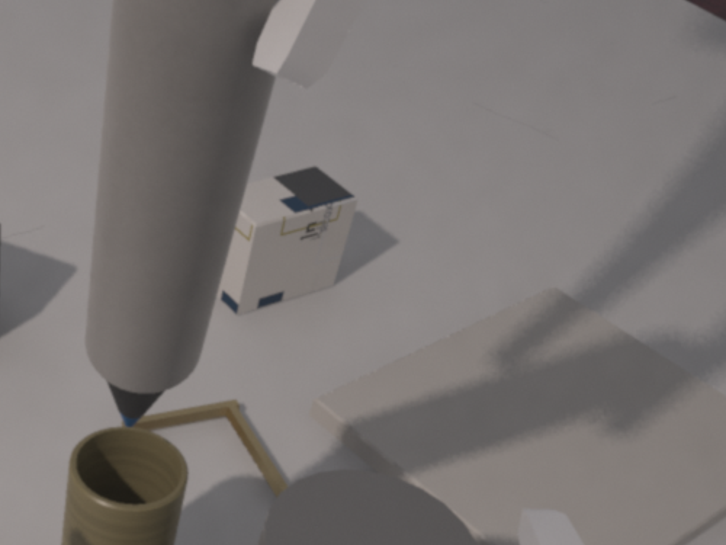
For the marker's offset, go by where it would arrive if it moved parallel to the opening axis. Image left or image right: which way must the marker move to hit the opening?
Image right
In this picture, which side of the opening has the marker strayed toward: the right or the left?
It has strayed toward the left.
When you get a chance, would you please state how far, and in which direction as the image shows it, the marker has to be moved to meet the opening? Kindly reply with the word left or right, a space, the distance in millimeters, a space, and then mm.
right 1.1 mm
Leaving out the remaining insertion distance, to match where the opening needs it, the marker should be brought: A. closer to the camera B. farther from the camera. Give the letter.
B
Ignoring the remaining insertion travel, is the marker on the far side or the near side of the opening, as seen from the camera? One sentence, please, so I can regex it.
It is on the near side.
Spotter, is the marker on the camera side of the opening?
Yes
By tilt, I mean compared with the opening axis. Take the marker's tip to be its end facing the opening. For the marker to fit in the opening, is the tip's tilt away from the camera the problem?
Yes
